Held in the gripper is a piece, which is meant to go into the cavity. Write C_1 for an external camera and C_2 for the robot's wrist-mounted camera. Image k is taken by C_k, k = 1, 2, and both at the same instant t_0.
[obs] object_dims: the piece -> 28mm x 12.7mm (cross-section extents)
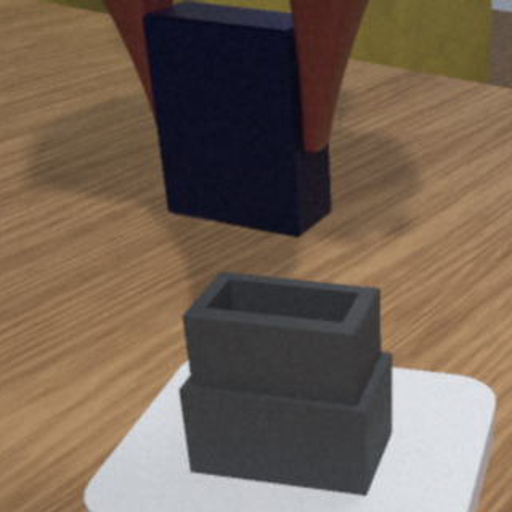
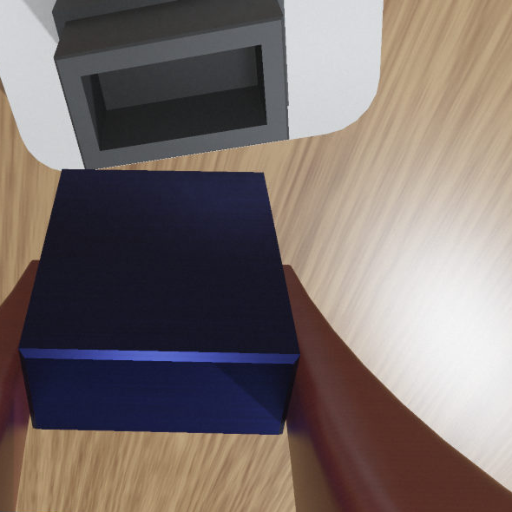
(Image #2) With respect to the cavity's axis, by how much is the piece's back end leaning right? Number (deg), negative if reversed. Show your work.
Leading end at (161, 206)
30 mm back along its center line: (158, 354)
If it were straight, that would be at (158, 354)
The difference has a component of 0.0 px right
At about 8.93 px/mm, that's 0.0 / 8.93 = 0.0 mm
Its back end leans asin(0.0 / 30) = 0° that way
Final answer: 0
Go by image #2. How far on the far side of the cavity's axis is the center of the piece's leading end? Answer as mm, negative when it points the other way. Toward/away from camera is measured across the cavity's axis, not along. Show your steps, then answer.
Image #2: leading end at (161, 206), cavity at (175, 101)
Image #1: leading end at (250, 215), cavity at (283, 300)
Let g be the gap along the axis, d the offset away from image #2's camera, and s the offset to the right in image #2
s ≈ -2.0 mm
In image #2 it looks 14.6 mm out along the axis: 0.41 g + 0.91 d + 0.02 s = 14.6
In image #1 it looks 16.4 mm out along the axis: 0.89 g - 0.4 d - 0.23 s = 16.4
Solving: g = 20.9 mm, d = 6.7 mm
Final answer: 6.7
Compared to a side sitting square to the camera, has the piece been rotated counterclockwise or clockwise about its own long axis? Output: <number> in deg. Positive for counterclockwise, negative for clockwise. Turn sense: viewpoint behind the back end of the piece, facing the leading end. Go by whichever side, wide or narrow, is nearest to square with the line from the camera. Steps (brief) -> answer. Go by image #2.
Across its leading end, its midline runs from (70, 205) to (253, 208)
Square to the camera, that would run from (70, 205) to (253, 208)
So it's rolled about 0°
Final answer: 0
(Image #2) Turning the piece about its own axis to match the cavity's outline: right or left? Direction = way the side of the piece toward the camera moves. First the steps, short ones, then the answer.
Across its leading end, its midline runs from (70, 205) to (253, 208)
Matched to the cavity, that would run from (73, 219) to (253, 193)
So it's rolled about 11° right
Final answer: Left
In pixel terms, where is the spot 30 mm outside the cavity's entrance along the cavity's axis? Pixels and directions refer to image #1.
(273, 159)
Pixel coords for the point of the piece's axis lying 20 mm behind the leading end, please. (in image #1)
(241, 110)
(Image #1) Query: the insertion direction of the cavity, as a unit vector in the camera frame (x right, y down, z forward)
[-0.02, 0.85, 0.53]
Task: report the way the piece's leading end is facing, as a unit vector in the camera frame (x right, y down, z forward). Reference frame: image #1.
[-0.02, 0.85, 0.53]
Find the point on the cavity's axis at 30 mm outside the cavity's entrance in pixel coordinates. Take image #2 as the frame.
(176, 201)
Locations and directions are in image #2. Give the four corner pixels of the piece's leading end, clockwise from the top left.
(67, 170), (257, 173), (249, 240), (73, 236)
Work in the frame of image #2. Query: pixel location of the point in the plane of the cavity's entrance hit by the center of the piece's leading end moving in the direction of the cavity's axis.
(163, 138)
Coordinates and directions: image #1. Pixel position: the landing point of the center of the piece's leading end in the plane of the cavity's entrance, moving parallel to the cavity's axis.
(259, 312)
